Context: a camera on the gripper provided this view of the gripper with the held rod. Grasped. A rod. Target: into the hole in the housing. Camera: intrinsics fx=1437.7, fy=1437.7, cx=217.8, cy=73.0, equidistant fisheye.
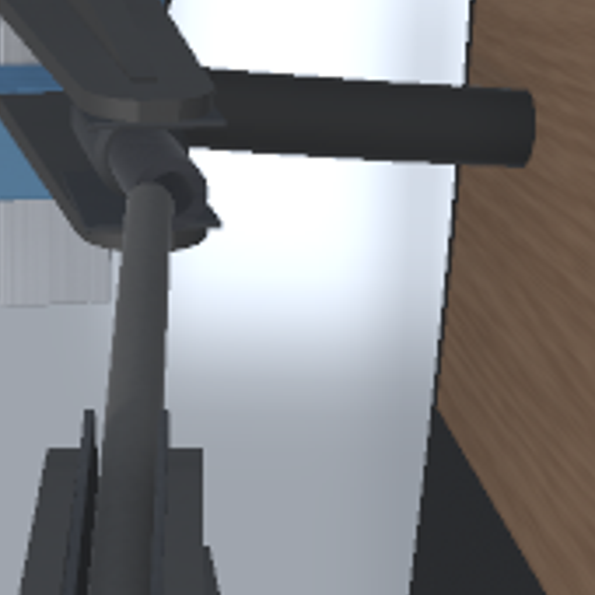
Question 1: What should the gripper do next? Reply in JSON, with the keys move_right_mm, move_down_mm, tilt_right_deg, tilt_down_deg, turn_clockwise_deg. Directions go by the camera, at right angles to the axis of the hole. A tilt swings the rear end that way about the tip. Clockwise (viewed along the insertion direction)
{"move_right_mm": 2.7, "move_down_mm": 0.1, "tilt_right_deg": 13, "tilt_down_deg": -12, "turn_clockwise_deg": 0}
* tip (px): (149, 203)
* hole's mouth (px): (171, 194)
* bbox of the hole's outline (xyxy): [147, 172, 194, 217]
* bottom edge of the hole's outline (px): (171, 217)
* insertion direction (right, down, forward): [-0.24, -0.21, 0.95]
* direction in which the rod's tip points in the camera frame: [-0.01, -0.41, 0.91]
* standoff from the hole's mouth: 3 mm
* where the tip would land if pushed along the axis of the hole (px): (144, 195)
